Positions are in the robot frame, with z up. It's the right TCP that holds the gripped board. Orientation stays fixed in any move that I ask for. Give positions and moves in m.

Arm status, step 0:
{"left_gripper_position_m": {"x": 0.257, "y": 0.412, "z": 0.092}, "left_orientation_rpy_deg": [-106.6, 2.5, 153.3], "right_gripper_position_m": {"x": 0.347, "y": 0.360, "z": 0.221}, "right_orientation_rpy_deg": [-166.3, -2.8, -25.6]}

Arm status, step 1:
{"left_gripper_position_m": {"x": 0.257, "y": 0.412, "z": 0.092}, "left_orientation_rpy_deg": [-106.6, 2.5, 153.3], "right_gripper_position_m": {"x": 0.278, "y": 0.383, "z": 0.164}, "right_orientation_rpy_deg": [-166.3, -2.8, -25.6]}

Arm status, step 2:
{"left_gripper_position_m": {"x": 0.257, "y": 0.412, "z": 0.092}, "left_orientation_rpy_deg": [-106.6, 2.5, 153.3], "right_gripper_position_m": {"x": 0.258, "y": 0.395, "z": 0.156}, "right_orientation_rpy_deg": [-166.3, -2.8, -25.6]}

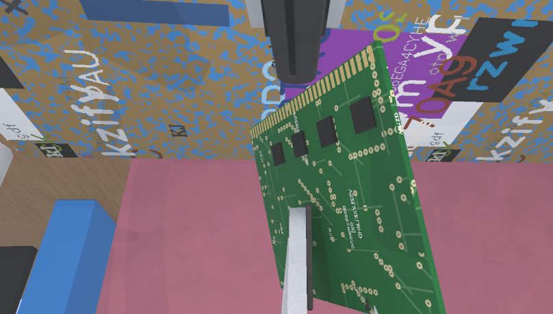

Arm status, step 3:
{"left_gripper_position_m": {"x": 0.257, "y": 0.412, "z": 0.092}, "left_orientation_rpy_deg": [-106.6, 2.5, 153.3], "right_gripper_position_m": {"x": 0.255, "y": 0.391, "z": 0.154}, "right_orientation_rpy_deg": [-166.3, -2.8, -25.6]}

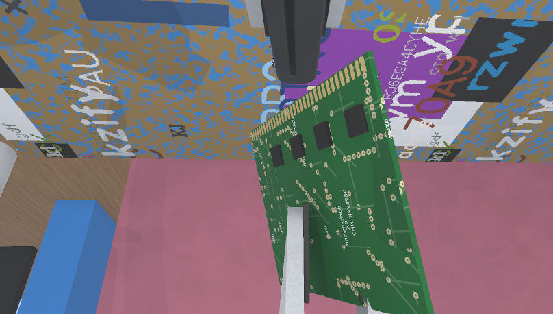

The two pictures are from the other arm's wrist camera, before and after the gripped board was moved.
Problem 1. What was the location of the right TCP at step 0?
{"x": 0.347, "y": 0.360, "z": 0.221}
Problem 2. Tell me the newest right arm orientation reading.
[-166.3, -2.8, -25.6]
